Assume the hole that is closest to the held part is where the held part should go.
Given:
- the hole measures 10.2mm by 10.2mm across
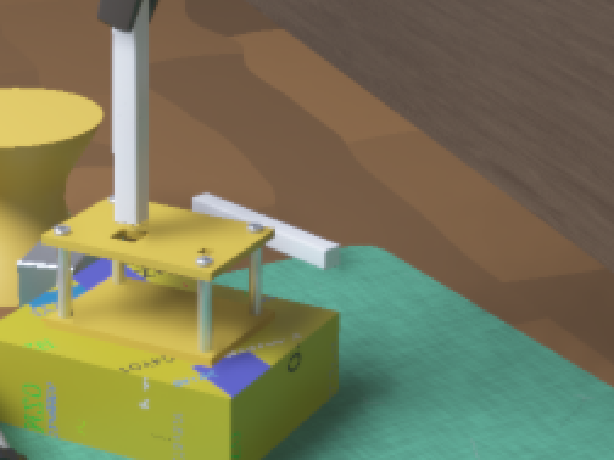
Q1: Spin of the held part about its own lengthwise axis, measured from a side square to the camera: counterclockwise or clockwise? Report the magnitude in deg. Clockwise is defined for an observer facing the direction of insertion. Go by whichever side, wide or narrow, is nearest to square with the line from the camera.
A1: Hard to tell from this view: somewhere between 41 degrees clockwise and 1 degree counterclockwise. A closer look or another angle would help.
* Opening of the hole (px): (129, 234)
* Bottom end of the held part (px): (131, 220)
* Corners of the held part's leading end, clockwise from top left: (113, 221), (125, 214), (150, 218), (137, 225)
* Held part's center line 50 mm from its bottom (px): (130, 84)

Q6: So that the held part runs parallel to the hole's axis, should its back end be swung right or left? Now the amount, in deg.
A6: Left, 1 degree
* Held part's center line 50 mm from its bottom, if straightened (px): (128, 86)

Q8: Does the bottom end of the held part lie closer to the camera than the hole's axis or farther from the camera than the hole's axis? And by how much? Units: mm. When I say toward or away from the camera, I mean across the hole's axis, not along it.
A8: Can't tell exactly from this view: probably between 6.0 mm closer and 4.0 mm farther. A closer look or another angle would help.
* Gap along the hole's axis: 5.2 mm
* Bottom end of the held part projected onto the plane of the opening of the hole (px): (132, 233)

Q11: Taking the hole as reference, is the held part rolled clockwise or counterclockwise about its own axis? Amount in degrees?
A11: Unclear from this view: somewhere between 6 degrees clockwise and 36 degrees counterclockwise. I'd look again from closer, or from another side.
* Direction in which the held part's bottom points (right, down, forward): [-0.01, 0.95, 0.31]
